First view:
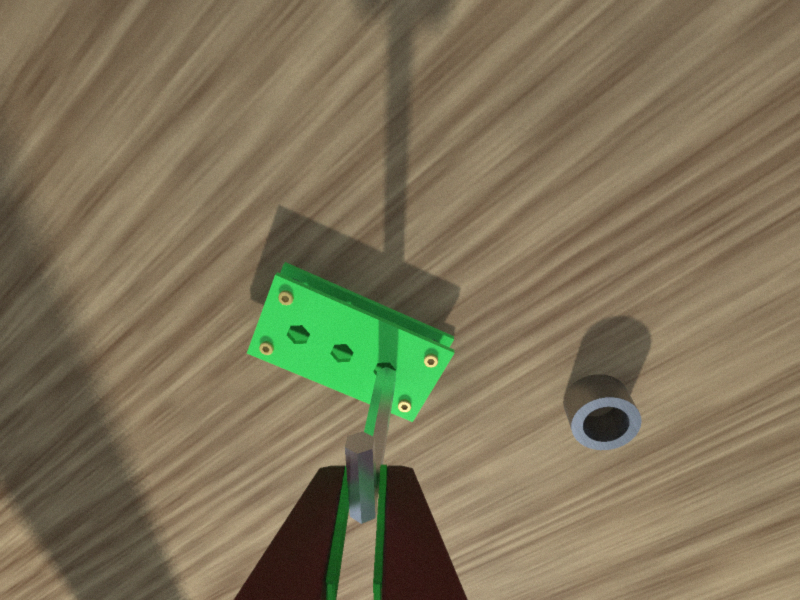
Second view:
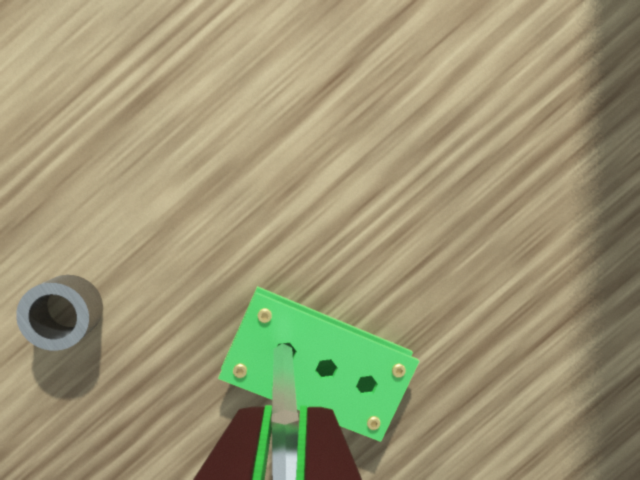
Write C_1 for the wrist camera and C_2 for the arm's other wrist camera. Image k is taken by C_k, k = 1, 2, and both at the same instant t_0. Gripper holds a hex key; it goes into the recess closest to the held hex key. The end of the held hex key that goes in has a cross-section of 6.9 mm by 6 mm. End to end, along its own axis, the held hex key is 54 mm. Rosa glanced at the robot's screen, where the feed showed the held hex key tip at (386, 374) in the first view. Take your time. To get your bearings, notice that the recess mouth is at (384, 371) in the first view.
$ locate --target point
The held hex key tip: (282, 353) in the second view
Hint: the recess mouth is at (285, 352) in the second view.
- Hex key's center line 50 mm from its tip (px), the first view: (363, 499)
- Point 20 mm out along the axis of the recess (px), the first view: (377, 411)
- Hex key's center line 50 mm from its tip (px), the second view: (285, 430)
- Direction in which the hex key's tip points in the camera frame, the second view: [-0.08, -0.13, 0.99]
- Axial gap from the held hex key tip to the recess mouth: 1 mm
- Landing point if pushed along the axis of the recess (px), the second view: (282, 351)
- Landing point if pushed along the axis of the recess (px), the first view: (387, 372)
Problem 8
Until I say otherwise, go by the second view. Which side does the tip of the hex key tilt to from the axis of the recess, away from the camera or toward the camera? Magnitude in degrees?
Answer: 0 deg
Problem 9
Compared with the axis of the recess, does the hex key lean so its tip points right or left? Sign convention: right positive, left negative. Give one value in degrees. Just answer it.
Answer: 0
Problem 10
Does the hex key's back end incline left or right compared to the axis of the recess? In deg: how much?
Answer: 0 deg
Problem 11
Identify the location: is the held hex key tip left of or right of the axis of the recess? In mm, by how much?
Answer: Left, 1 mm
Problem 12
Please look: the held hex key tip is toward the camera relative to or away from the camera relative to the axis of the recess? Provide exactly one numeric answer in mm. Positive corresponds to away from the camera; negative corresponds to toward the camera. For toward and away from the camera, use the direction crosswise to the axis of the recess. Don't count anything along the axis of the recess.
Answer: 0
